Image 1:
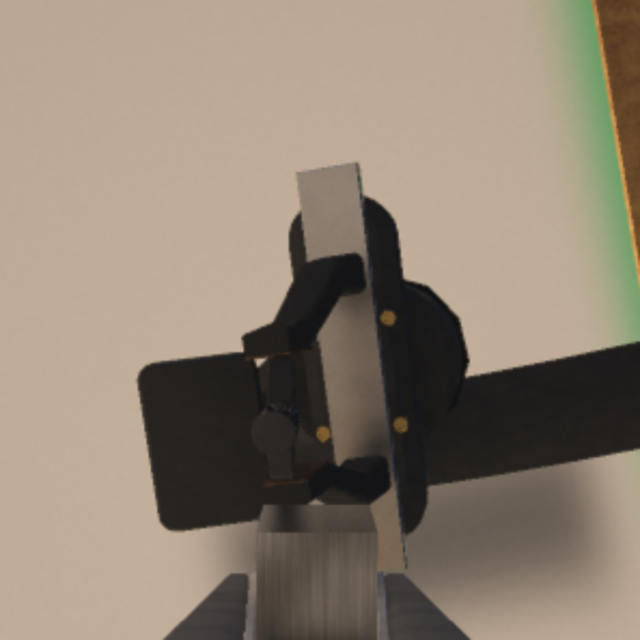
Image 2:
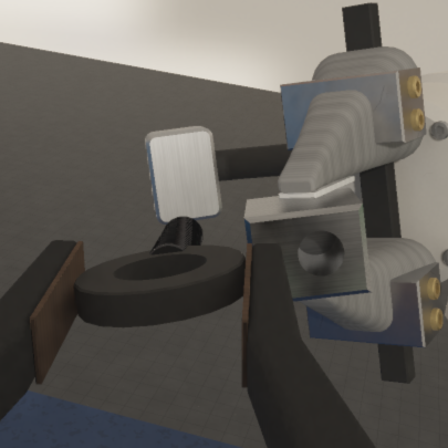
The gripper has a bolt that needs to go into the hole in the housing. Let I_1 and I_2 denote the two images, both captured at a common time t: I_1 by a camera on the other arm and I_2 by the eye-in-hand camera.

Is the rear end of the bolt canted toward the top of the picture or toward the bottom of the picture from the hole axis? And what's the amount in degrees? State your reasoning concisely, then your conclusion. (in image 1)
Tip at (273, 433)
30 mm back along its center line: (281, 419)
If it were straight, that would be at (280, 416)
The difference has a component of 2.6 px toward the bottom of the picture
At about 4.93 px/mm, that's 2.6 / 4.93 = 0.5 mm
Its rear end leans asin(0.5 / 30) = 1° that way, so its tip points toward the top of the picture
So: down, 1 deg
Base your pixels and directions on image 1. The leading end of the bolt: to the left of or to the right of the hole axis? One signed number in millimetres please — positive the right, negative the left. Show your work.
Tip at (273, 433), hole at (314, 583)
Gap along the axis ≈ 0.2 mm
Pushed straight in, it lands at (273, 433)
Its miss has a component of 40.4 px to the left
Scale that way ≈ 5.79 px/mm
Offset = 40.4 / 5.79 = 7.0 mm
So: -7.0
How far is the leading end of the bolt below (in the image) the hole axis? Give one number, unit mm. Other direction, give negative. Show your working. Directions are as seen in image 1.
Tip at (273, 433), hole at (314, 583)
Gap along the axis ≈ 0.2 mm
Pushed straight in, it lands at (273, 433)
Its miss has a component of 149.5 px toward the top of the picture
Scale that way ≈ 5.66 px/mm
Offset = 149.5 / 5.66 = 26.4 mm
So: -26.4
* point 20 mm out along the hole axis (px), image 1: (315, 555)
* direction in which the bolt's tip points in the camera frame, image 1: [0.00, 0.18, -0.98]
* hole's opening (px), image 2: (321, 253)
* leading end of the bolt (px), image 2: (183, 235)
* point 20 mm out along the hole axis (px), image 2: (330, 281)
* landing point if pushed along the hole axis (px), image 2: (183, 234)
